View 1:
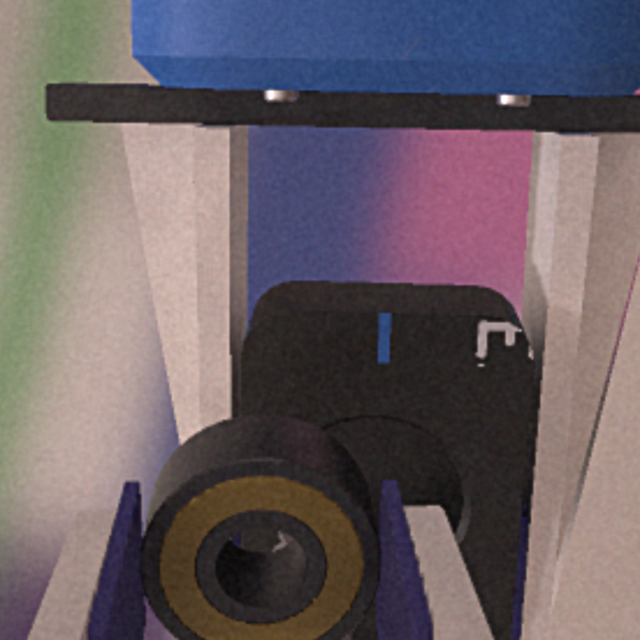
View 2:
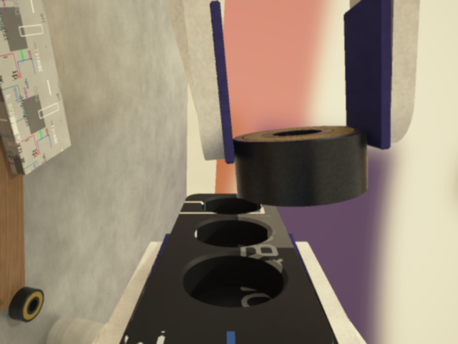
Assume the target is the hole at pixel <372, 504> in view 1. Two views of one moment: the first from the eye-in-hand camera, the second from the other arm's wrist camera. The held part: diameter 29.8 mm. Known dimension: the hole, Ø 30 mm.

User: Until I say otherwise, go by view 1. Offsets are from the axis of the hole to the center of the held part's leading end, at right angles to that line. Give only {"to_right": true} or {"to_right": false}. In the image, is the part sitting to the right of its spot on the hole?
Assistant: {"to_right": false}
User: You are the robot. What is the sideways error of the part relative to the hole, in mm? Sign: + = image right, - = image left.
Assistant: -16.3 mm
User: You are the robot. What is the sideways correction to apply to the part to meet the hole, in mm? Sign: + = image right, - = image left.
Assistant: +16.3 mm
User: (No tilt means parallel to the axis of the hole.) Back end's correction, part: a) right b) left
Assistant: b
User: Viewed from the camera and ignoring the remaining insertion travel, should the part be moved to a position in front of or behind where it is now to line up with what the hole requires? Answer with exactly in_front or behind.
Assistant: behind
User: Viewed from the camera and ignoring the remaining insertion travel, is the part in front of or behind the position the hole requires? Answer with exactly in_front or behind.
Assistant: in_front
